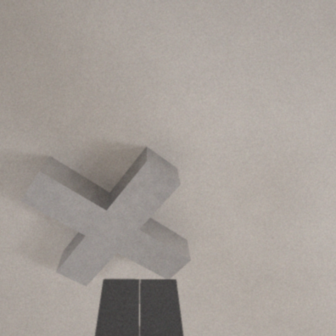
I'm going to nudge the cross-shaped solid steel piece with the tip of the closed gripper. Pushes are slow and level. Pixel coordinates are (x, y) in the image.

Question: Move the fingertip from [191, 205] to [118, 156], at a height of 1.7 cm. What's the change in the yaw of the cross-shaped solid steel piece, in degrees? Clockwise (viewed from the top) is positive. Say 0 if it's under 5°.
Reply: -39
